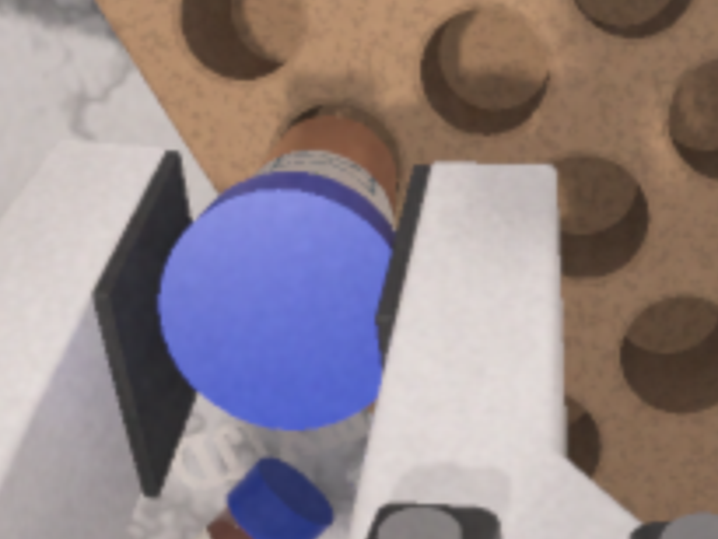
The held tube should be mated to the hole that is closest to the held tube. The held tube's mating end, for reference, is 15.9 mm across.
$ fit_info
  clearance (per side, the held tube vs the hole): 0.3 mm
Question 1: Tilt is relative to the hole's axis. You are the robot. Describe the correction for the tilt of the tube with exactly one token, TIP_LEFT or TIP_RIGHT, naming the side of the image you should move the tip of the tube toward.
TIP_RIGHT
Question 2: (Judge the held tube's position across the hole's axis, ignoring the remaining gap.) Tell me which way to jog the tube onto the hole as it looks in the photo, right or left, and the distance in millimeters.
Left, 0.9 millimeters
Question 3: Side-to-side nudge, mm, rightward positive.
-0.9 mm
